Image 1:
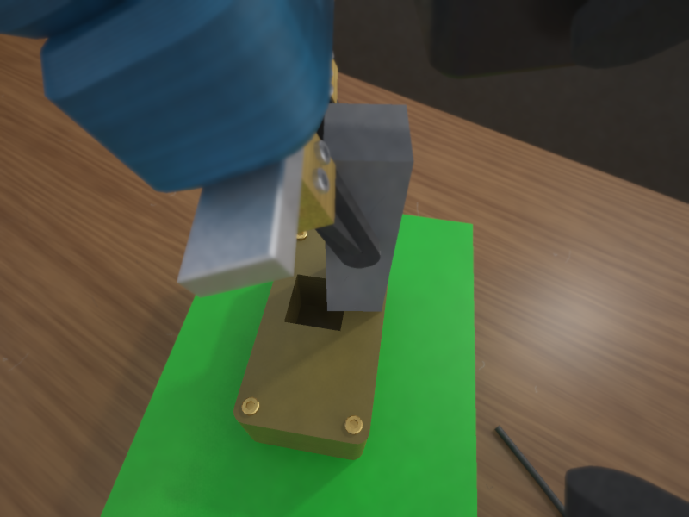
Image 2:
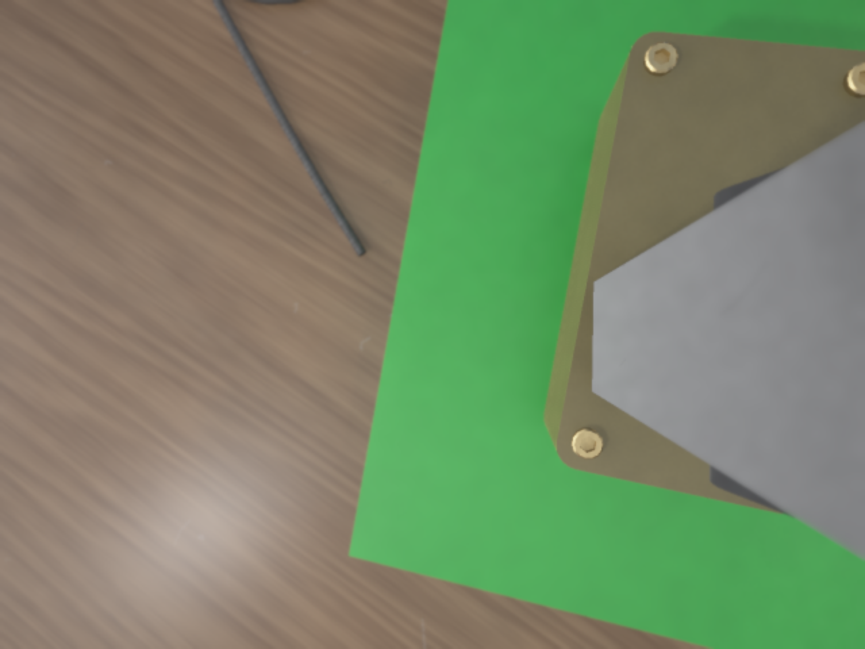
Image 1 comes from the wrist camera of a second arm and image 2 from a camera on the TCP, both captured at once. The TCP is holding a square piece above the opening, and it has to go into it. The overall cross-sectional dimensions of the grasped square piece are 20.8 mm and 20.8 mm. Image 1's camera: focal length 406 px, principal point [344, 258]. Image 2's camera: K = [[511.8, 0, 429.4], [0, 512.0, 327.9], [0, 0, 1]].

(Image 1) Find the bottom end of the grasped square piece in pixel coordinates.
[354, 287]
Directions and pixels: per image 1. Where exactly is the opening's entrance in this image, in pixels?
[317, 301]
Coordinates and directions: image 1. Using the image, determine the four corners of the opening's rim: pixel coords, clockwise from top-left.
[297, 274], [349, 282], [340, 331], [284, 321]
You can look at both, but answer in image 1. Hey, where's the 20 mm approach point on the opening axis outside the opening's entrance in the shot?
[316, 274]
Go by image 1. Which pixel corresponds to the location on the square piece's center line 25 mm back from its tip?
[357, 251]
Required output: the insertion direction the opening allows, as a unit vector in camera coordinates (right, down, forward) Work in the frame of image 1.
[-0.02, 0.57, 0.82]
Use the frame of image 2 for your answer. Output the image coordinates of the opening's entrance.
[731, 305]
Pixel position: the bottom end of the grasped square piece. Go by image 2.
[650, 337]
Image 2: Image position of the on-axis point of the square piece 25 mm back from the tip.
[701, 338]
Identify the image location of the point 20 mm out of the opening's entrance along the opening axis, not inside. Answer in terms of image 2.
[792, 299]
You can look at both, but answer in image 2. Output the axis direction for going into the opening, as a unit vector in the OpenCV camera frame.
[0.14, 0.00, 0.99]
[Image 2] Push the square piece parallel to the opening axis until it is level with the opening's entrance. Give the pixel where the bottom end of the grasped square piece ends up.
[649, 337]
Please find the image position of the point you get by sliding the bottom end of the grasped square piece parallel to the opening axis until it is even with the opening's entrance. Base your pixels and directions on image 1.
[354, 287]
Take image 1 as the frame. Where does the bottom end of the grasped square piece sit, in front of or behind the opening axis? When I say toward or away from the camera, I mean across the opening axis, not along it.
Behind
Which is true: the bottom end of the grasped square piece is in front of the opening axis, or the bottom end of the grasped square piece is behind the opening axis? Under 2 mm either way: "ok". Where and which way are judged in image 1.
Behind
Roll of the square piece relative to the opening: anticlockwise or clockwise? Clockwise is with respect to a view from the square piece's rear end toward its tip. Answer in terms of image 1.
Anticlockwise
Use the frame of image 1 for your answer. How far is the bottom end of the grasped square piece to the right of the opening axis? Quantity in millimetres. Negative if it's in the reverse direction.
14.2
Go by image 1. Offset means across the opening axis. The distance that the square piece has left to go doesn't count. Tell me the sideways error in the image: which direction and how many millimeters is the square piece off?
Right, 14.2 mm
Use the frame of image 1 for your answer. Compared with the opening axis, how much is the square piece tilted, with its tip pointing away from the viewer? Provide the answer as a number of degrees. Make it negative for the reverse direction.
1
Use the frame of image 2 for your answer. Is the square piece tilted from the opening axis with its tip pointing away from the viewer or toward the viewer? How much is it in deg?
0°
